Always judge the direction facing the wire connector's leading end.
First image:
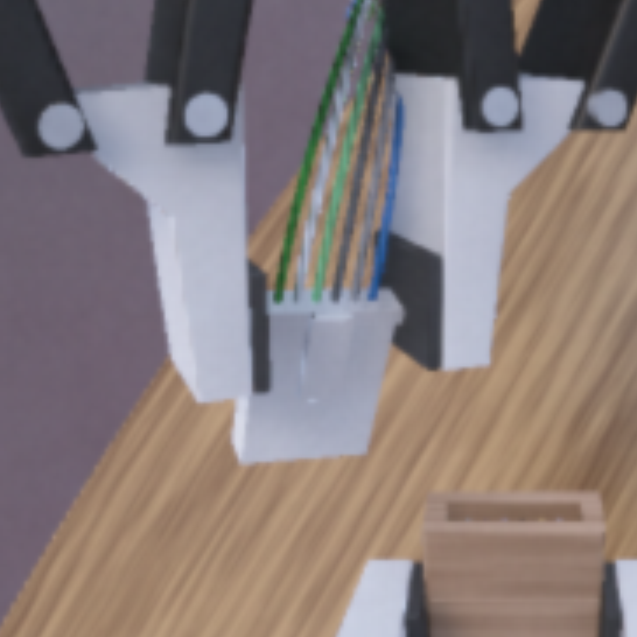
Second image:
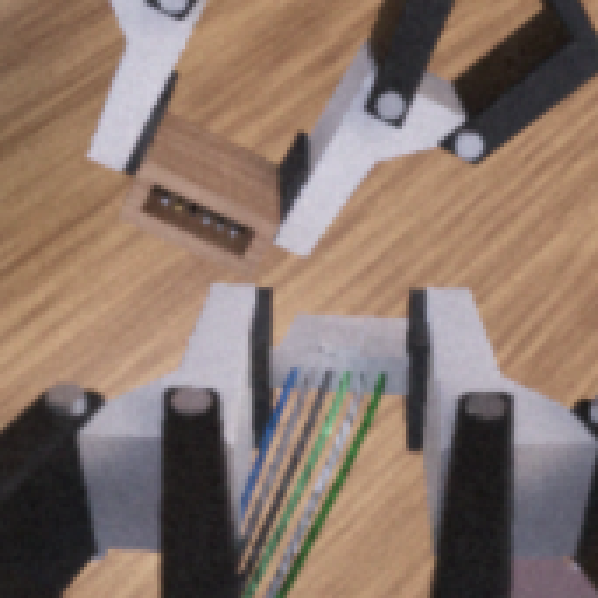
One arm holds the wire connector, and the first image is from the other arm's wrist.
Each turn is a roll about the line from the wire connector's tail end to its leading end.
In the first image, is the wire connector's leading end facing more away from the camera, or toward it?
away
